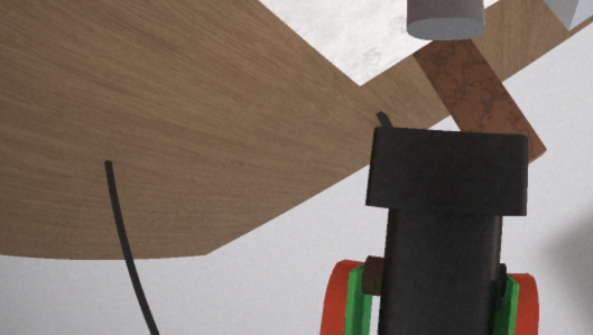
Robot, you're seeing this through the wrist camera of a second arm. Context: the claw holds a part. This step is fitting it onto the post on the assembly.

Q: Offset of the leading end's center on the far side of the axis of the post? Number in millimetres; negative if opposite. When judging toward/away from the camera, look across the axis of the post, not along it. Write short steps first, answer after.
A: Leading end at (450, 143), post at (445, 29)
Gap along the axis ≈ 19.6 mm
Pushed straight on, it lands at (448, 39)
Its miss has a component of 9.4 px farther from the camera
Scale that way ≈ 2.11 px/mm
Offset = 9.4 / 2.11 = 4.5 mm
Final answer: 4.5

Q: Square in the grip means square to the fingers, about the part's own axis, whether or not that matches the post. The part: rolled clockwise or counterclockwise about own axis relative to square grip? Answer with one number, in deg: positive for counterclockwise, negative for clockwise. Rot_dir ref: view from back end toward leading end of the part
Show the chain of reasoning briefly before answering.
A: Across its leading end, its midline runs from (383, 138) to (518, 146)
Square in the fingers, that would run from (383, 138) to (518, 146)
So it's rolled about 0°
Final answer: 0

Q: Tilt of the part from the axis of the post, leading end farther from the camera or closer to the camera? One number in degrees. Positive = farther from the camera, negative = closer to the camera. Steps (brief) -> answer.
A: If it were straight, the part would be seen about 84° from end-on
It's seen about 79° from end-on
Its back end leans 84 - 79 = 5° closer to the camera, so its leading end points farther from the camera
Final answer: 5

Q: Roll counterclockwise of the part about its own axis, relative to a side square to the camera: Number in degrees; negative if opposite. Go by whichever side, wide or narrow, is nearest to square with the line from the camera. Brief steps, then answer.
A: Across its leading end, its midline runs from (383, 138) to (518, 146)
Square to the camera, that would run from (383, 138) to (518, 146)
So it's rolled about 0°
Final answer: 0

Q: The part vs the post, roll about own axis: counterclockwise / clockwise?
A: Clockwise

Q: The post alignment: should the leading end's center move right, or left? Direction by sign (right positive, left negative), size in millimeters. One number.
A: -0.5

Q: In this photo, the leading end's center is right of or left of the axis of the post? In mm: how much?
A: Right, 0.5 mm

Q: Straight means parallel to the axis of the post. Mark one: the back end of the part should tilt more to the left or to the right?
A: right

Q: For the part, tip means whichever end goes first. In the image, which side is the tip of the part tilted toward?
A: Right

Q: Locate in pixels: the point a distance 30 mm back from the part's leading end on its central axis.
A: (437, 312)

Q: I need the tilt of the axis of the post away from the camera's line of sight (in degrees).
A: 66 degrees

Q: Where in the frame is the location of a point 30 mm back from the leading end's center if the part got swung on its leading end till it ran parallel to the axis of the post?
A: (451, 308)

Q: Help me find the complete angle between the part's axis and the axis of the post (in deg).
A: 7 degrees
